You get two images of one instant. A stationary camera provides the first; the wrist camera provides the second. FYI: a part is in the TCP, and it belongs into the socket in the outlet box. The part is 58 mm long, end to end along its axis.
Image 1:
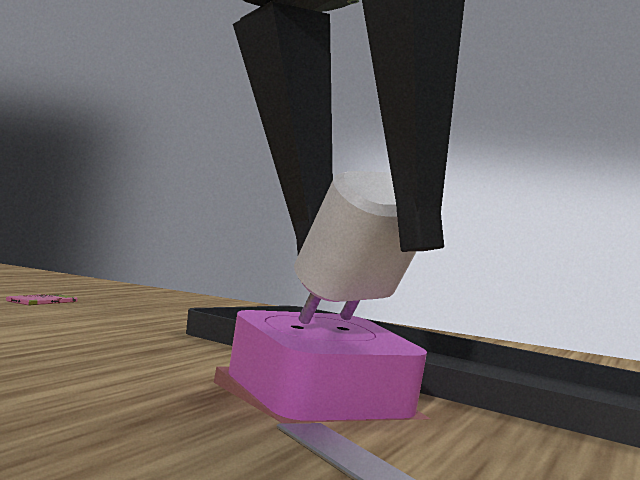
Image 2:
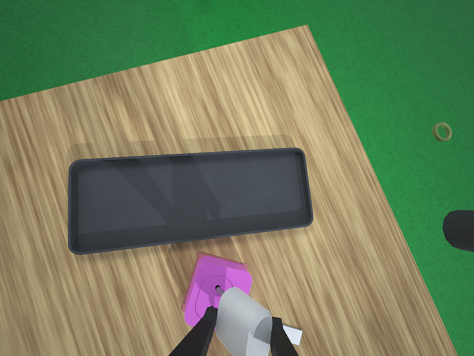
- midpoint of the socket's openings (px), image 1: (320, 327)
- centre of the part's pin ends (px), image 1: (324, 319)
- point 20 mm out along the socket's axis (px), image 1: (329, 274)
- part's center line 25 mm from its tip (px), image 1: (351, 265)
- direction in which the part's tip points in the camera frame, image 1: [-0.37, 0.79, 0.50]
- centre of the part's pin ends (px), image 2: (216, 299)
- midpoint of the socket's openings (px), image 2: (214, 298)
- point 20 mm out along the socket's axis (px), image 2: (217, 310)
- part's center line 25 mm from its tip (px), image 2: (232, 315)
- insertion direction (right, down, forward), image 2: [-0.25, 0.09, 0.97]
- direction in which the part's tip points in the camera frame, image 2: [-0.64, -0.04, 0.76]
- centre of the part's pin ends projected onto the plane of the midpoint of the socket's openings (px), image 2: (215, 297)
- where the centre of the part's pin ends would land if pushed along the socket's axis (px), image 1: (323, 328)

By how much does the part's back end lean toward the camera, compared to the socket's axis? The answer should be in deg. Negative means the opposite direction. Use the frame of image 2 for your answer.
-13.5

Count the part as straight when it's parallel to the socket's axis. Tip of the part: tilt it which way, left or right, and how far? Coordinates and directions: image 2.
23.4° to the right

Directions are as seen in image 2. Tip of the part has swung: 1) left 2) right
1

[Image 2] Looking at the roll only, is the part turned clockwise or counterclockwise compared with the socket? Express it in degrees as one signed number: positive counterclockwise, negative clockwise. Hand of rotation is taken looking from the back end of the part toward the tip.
10.7

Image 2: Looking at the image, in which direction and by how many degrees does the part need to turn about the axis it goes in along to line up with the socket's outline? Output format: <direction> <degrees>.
clockwise 10.7

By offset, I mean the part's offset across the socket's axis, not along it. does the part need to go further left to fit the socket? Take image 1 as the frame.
yes

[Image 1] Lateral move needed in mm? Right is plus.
-0.9 mm

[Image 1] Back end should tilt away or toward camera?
away

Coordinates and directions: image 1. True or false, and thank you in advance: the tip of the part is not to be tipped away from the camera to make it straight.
True
